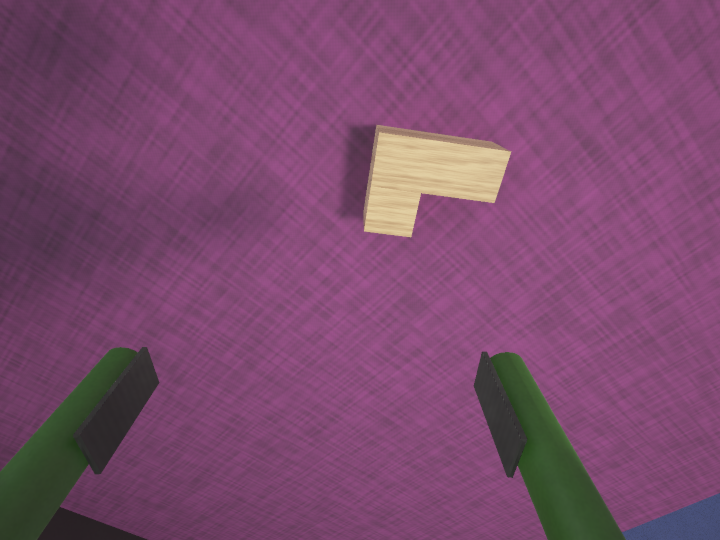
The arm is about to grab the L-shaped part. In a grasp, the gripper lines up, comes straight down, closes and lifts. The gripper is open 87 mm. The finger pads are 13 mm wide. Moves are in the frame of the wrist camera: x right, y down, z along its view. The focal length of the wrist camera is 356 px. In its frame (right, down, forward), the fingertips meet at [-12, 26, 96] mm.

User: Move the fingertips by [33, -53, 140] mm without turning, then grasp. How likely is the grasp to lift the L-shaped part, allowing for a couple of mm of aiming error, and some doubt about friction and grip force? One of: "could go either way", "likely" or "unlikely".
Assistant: could go either way
